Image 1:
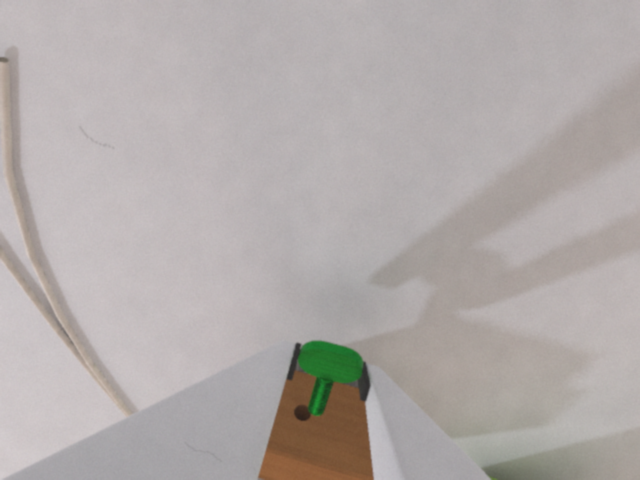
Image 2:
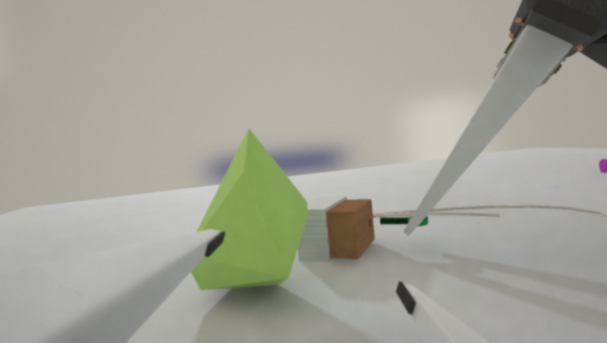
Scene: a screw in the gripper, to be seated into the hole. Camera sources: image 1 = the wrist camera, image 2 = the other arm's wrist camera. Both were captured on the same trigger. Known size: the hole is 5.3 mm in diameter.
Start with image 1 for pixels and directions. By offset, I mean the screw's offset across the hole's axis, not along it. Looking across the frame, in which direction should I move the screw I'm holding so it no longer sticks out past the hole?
To the left.
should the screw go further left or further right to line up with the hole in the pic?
further left
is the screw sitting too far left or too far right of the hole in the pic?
too far right
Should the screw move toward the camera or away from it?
away
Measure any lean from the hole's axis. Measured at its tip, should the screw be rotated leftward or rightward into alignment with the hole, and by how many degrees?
Leftward, 2°
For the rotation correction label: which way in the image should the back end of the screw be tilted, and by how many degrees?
Right, 2°
